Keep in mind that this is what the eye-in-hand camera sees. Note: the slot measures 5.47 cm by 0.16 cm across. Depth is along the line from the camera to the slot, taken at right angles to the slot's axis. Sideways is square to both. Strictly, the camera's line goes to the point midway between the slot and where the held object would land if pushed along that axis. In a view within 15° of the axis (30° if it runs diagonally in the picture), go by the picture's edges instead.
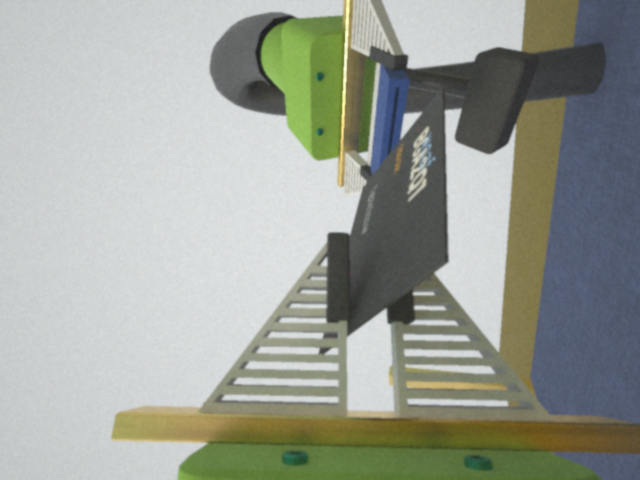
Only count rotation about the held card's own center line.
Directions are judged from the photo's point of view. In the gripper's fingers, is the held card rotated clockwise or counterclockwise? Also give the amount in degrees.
27° clockwise

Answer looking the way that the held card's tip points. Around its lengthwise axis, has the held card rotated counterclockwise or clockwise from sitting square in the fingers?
Clockwise

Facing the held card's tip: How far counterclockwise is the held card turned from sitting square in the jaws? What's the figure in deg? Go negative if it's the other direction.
27
